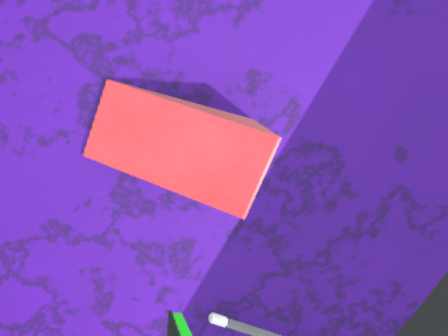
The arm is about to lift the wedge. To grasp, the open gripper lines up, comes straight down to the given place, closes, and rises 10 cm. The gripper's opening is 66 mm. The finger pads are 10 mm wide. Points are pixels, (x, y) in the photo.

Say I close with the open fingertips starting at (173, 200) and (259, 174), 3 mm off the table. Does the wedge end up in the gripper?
No.
